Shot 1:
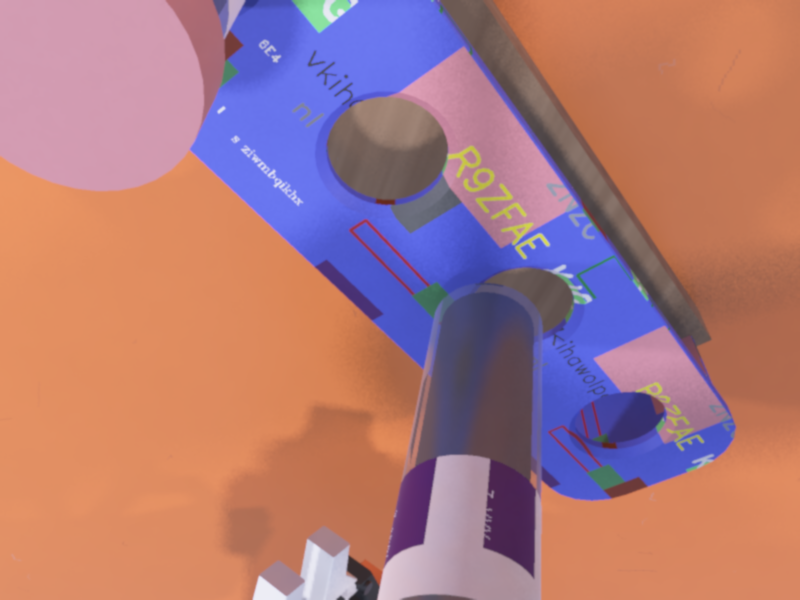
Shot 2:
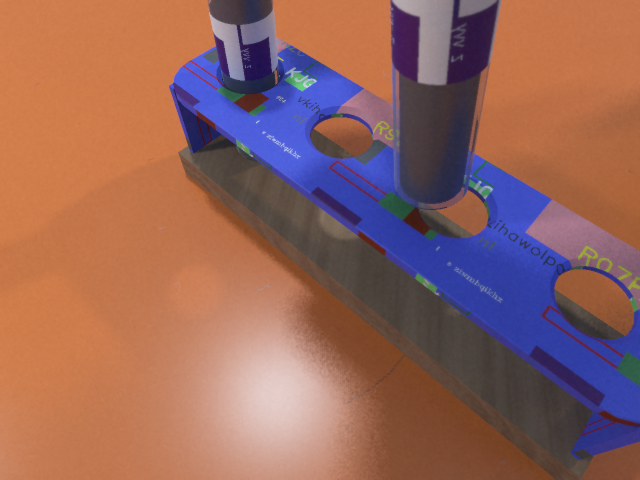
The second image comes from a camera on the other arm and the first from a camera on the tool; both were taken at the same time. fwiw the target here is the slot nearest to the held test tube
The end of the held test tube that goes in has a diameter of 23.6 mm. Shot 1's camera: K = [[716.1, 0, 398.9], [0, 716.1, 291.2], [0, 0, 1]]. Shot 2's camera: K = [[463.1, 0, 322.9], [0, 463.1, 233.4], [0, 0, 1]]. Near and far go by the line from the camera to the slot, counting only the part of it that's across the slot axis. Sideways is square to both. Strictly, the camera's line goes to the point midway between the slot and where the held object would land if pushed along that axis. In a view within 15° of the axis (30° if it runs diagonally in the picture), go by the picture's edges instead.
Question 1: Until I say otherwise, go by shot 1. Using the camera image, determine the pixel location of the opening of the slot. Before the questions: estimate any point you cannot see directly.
[522, 313]
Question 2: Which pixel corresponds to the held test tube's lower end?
[487, 323]
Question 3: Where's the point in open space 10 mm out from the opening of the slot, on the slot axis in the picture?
[527, 344]
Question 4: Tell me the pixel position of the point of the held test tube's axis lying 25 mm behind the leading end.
[479, 405]
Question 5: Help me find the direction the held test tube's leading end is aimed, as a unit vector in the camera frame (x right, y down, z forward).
[0.16, -0.59, 0.79]
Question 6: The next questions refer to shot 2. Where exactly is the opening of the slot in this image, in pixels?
[455, 204]
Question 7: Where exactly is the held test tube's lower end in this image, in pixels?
[430, 183]
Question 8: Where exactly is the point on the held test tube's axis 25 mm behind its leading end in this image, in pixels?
[435, 124]
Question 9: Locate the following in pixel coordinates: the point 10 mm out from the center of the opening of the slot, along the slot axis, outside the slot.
[463, 186]
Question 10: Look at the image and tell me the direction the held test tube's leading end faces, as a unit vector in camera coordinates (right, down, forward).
[0.14, 0.57, 0.81]
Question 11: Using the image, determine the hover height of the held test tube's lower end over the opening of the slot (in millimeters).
8.1
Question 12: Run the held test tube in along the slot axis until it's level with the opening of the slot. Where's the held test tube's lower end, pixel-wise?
[426, 198]
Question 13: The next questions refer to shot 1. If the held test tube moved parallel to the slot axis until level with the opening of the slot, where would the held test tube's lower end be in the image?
[485, 299]
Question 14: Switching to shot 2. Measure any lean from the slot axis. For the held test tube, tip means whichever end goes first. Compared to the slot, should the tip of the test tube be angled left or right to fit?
Left.
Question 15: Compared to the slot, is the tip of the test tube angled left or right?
Right.
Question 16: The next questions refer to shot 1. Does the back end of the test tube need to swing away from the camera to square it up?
Yes
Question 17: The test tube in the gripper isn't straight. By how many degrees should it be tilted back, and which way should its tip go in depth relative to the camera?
5°, tip toward the camera
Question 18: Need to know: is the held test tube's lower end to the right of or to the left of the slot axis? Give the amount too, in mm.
8.1 mm left
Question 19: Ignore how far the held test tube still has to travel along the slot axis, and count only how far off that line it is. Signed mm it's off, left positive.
8.1 mm
